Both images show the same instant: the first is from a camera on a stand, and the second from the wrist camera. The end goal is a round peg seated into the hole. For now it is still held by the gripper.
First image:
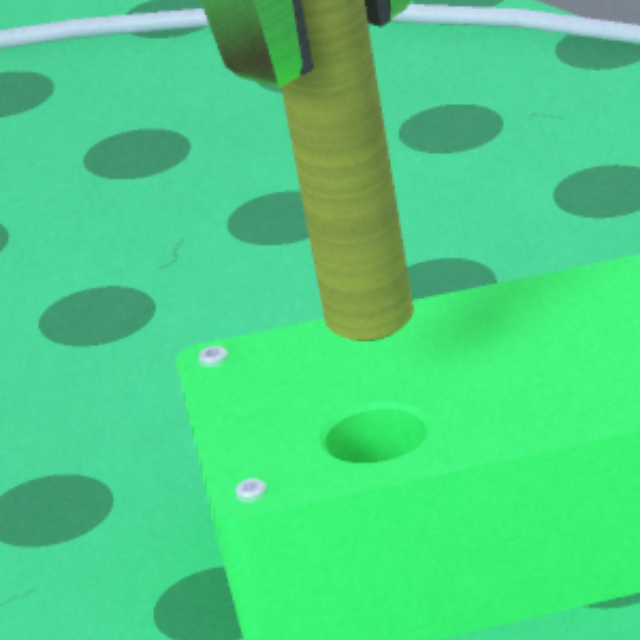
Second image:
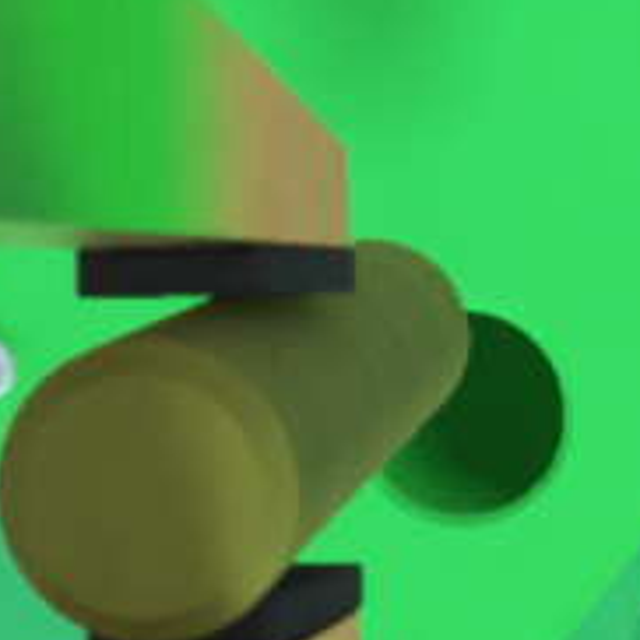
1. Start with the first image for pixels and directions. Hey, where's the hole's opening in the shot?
(375, 432)
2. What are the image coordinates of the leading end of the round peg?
(370, 319)
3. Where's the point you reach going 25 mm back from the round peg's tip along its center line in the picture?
(345, 176)
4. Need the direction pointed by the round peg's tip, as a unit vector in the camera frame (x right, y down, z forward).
[0.00, 0.73, 0.68]
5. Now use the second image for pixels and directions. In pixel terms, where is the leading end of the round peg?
(374, 334)
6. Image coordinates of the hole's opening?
(460, 413)
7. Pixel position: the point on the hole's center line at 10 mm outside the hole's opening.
(433, 419)
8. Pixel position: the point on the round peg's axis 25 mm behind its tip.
(320, 372)
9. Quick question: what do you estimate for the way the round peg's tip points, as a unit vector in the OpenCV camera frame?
[0.10, -0.10, 0.99]
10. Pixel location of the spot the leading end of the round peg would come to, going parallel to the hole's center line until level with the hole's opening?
(419, 331)
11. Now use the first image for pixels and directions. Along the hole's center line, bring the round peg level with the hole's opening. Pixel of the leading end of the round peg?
(386, 407)
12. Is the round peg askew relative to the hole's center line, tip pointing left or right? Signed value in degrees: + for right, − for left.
0
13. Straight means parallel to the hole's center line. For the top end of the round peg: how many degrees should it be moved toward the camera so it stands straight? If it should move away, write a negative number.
-6°
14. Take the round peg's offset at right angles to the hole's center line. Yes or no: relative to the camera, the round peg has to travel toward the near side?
Yes
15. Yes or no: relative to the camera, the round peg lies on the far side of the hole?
Yes
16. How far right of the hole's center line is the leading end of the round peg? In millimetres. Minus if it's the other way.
2
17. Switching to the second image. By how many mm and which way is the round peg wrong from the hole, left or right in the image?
3 mm left
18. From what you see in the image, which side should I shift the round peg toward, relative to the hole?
The right
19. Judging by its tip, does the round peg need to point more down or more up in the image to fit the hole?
down
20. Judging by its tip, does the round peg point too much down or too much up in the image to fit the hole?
up
